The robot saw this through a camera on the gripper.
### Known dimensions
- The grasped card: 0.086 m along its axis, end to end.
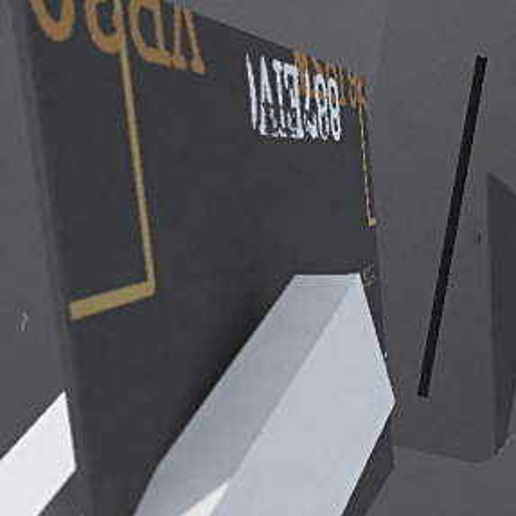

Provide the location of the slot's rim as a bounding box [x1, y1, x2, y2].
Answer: [417, 59, 486, 394]

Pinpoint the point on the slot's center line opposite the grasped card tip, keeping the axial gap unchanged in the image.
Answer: (402, 237)

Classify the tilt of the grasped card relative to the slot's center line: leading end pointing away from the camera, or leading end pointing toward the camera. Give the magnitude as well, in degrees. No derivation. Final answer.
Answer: 9.9° away

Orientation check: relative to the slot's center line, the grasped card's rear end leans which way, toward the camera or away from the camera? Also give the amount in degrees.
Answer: 9.9° toward

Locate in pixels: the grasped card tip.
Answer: (376, 279)

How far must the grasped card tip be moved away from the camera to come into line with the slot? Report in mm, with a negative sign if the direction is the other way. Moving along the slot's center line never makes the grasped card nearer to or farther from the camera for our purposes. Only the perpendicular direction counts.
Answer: -4.8

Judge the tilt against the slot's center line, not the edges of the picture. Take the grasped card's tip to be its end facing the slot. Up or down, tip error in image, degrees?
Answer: Up 3.4°

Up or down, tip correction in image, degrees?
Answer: Down 3.4°

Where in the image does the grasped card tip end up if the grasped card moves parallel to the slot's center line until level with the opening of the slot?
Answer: (428, 267)

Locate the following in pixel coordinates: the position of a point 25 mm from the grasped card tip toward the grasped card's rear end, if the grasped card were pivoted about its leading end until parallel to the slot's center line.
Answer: (292, 298)

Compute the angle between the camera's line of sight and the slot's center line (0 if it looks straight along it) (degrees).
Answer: 17.5

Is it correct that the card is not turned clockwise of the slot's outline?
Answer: Yes

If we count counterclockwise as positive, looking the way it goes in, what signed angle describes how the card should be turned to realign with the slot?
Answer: -13.3°

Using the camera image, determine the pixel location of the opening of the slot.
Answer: (451, 231)
